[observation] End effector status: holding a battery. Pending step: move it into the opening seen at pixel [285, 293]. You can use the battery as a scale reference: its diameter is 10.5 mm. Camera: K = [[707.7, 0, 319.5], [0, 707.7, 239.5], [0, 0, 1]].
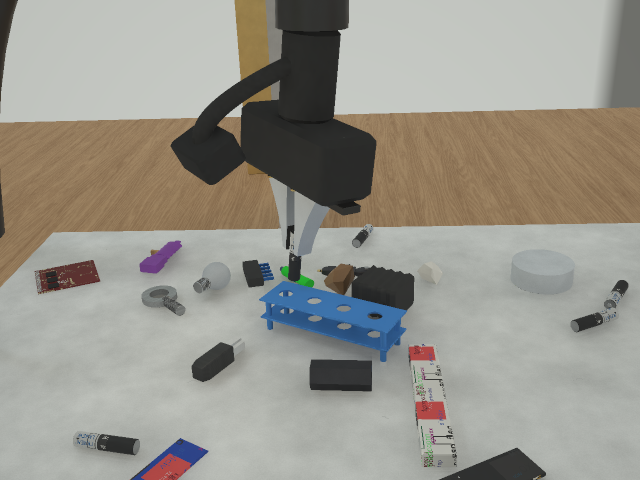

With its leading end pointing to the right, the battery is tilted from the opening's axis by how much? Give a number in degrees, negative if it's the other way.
-6

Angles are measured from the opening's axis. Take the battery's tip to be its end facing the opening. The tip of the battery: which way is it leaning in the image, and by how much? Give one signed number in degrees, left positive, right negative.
6°

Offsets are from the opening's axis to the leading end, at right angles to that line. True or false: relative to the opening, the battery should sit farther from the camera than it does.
False

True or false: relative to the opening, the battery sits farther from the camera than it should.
True

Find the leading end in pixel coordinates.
(294, 278)

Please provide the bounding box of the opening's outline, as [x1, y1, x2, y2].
[278, 289, 293, 296]

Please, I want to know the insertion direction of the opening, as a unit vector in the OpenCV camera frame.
[0.03, 0.91, 0.40]

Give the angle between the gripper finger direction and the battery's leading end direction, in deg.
1 degree

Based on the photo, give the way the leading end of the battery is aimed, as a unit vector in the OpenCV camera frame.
[-0.07, 0.92, 0.40]

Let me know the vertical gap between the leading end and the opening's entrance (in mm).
8.5 mm

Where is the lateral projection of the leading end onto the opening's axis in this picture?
(285, 284)

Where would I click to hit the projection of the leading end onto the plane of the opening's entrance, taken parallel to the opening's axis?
(294, 287)

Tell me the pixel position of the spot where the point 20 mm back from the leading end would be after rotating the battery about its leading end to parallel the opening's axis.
(292, 257)

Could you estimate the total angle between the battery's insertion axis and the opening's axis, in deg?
6 degrees
